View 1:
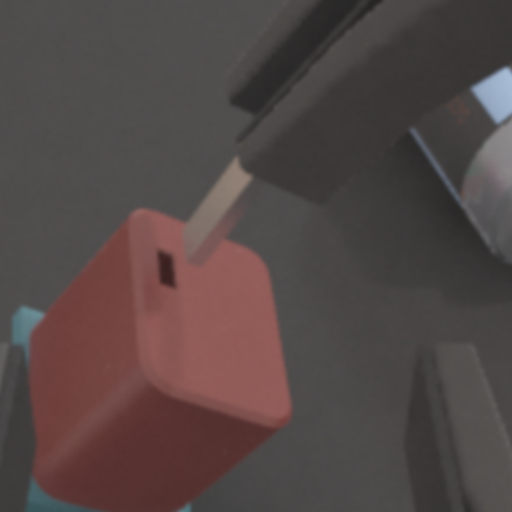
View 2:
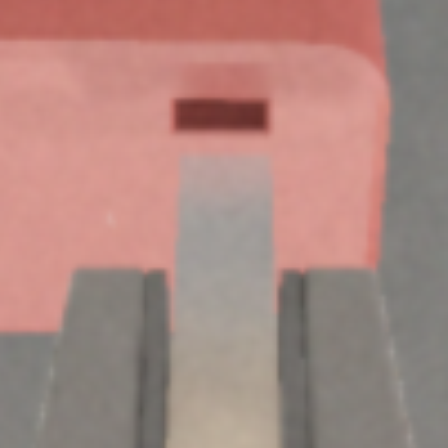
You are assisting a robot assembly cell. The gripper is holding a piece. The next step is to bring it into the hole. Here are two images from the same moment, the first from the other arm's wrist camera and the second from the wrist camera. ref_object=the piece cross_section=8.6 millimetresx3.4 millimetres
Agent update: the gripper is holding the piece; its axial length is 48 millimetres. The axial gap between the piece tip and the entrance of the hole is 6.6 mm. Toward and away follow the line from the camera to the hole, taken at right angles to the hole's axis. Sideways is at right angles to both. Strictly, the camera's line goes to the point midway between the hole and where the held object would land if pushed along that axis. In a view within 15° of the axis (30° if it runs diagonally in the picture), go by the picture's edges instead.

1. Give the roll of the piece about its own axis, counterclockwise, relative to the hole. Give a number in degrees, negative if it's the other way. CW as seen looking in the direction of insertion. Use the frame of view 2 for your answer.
1

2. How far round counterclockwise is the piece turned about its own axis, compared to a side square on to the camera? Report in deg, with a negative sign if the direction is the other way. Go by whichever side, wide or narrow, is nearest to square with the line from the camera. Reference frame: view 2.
0

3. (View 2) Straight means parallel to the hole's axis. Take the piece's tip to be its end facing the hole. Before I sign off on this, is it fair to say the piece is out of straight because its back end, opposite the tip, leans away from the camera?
No

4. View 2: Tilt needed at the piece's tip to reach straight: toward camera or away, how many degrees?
Toward, 6°

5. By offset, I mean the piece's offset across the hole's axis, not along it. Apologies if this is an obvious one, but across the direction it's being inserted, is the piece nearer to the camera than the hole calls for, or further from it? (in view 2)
further
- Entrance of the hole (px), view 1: (167, 268)
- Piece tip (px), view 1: (191, 248)
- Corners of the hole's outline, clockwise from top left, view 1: (158, 248), (173, 255), (177, 288), (161, 282)
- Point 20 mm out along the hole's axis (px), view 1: (226, 206)
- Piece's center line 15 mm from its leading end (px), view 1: (229, 198)
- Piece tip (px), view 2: (225, 169)
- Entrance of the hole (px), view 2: (220, 118)
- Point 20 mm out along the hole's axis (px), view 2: (218, 244)
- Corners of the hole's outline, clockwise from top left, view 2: (173, 101), (266, 102), (265, 135), (173, 133)
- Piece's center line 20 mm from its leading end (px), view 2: (224, 285)
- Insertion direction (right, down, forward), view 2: [0.00, -0.63, 0.77]
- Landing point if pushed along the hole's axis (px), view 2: (225, 129)
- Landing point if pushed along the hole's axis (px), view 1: (173, 268)
